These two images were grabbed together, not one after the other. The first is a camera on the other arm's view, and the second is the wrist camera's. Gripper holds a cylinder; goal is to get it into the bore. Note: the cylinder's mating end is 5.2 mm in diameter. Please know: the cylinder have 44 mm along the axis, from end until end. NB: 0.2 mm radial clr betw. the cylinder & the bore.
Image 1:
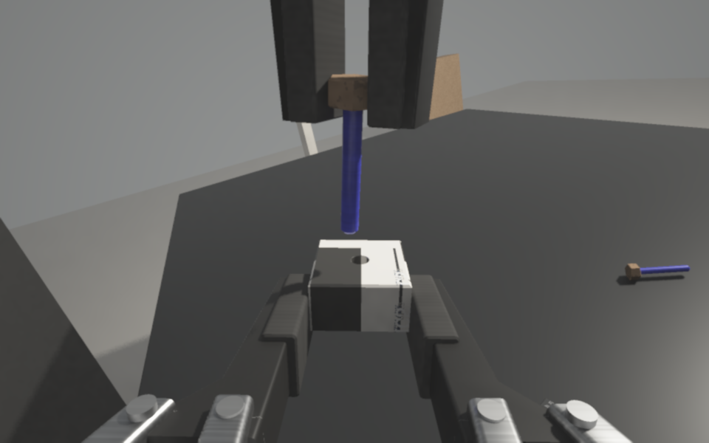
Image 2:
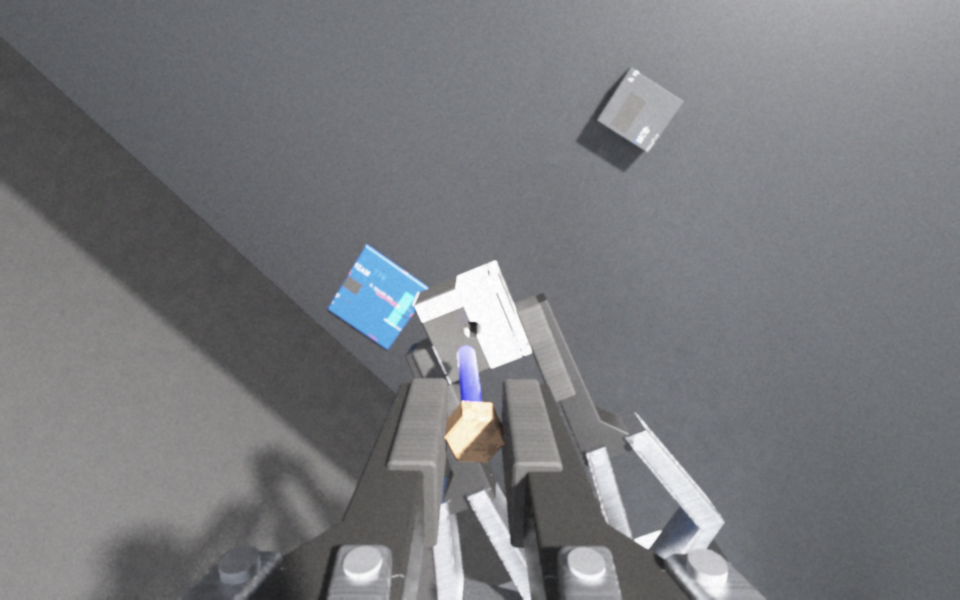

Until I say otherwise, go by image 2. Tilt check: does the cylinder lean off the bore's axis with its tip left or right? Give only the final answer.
Left

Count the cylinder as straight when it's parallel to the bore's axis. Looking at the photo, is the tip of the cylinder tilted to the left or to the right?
To the left.

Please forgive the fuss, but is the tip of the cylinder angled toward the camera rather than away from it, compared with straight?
Yes

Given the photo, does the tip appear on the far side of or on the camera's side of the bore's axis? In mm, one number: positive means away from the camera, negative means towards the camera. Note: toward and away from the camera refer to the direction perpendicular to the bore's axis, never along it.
3.7

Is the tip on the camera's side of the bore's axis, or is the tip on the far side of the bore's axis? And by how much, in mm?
3.7 mm to the far side

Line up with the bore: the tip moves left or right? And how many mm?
2.0 mm right
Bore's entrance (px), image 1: x=360, y=259
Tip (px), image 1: x=349, y=231
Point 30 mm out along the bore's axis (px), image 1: x=361, y=167
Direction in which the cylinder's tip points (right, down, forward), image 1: [-0.03, 0.88, 0.48]
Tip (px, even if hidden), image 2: x=465, y=352
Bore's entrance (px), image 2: x=473, y=329
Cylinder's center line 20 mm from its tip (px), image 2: x=469, y=386
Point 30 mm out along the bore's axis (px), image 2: x=472, y=366
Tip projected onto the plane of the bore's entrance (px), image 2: x=466, y=339
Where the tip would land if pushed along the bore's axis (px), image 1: x=349, y=263

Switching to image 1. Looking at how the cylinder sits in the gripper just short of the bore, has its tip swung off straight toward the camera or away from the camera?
Its tip has swung 6° away from the camera.
